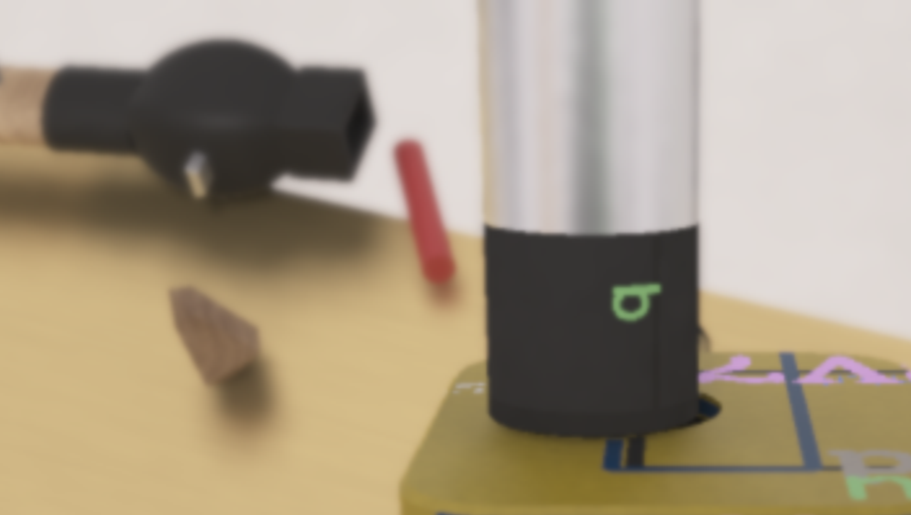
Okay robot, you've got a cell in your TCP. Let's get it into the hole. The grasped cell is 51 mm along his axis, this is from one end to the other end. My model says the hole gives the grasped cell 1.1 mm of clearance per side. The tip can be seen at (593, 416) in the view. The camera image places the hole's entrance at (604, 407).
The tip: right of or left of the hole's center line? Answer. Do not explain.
left
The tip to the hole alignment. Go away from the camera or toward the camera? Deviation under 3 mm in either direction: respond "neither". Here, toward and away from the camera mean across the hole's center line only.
away
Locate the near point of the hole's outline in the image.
(605, 436)
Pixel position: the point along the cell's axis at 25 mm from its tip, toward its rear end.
(589, 26)
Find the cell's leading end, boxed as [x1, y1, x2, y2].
[488, 394, 697, 441]
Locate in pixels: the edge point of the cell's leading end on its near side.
(593, 441)
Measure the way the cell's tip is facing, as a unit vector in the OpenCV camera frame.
[-0.01, 0.93, 0.37]
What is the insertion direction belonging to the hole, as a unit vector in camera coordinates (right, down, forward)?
[0.00, 0.93, 0.38]
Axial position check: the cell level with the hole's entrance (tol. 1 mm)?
yes
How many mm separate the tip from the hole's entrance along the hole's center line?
0 mm
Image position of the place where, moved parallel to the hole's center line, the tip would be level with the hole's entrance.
(593, 423)
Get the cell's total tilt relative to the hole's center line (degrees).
1°
